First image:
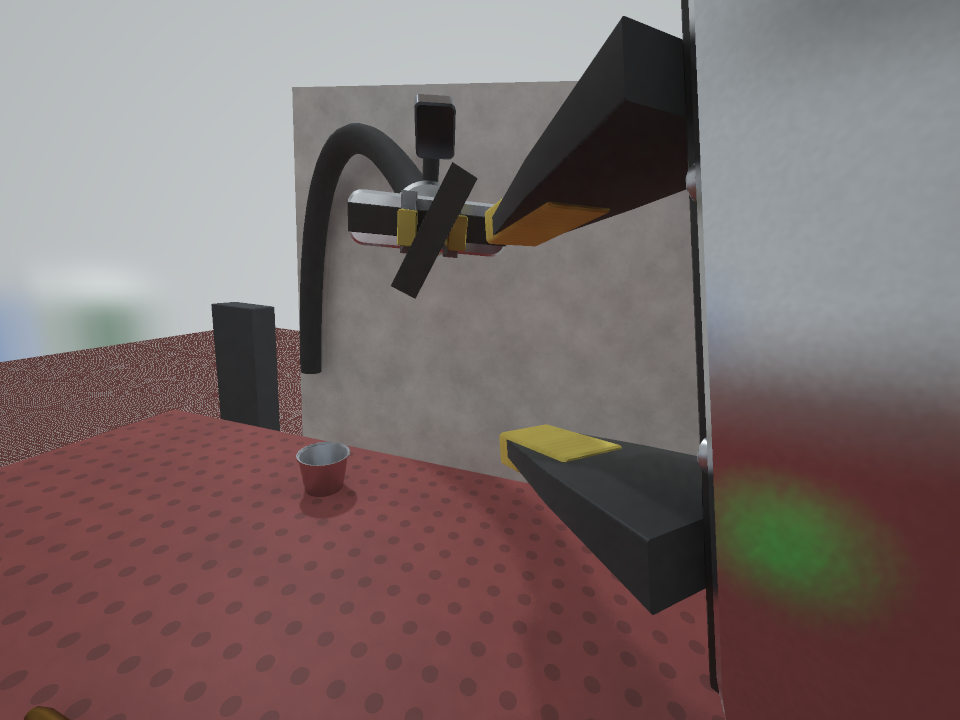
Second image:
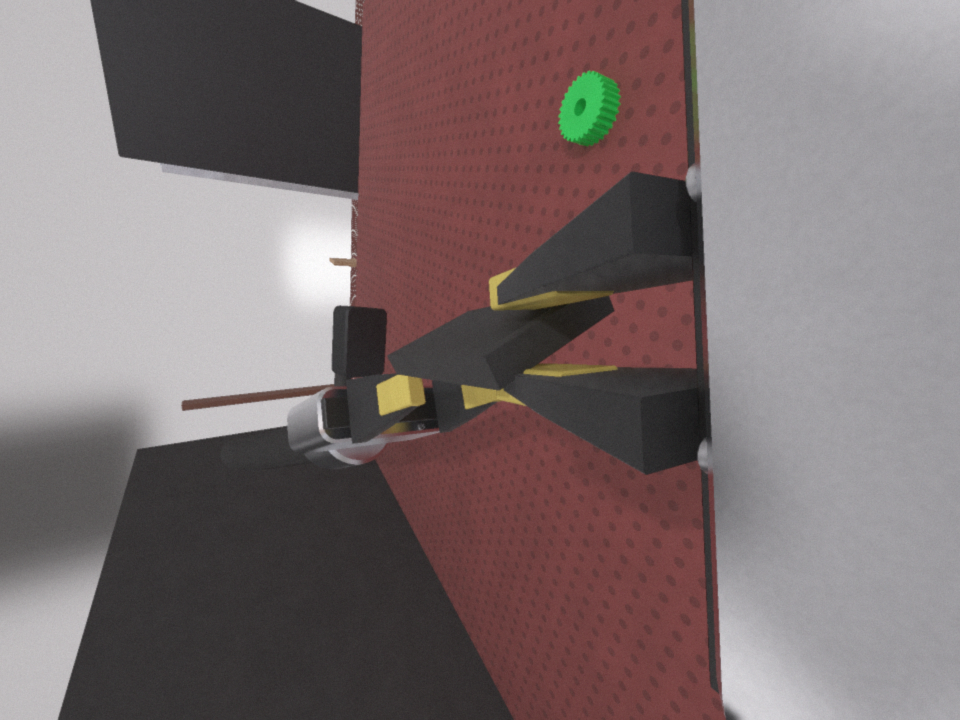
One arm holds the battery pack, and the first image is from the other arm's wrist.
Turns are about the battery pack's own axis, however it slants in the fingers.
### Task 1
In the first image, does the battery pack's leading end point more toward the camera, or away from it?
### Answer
toward

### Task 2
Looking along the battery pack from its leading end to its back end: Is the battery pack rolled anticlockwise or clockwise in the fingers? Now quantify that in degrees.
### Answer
clockwise, 24°
